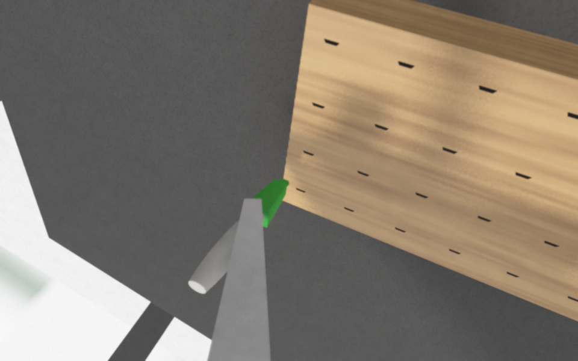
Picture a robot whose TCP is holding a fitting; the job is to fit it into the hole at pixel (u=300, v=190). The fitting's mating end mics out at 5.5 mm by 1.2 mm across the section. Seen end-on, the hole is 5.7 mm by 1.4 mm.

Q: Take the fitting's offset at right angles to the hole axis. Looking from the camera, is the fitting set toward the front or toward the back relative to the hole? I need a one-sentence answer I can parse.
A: It is set toward the front.
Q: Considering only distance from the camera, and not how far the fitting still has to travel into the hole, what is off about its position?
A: It is too close to the camera
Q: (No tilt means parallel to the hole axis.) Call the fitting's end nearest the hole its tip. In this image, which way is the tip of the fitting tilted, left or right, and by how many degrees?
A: Right, 5.0 degrees
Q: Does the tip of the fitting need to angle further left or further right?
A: Further left
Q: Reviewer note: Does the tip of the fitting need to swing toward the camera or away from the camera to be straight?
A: The tip needs to swing 10.4° toward the camera.
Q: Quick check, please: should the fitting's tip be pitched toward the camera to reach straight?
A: Yes
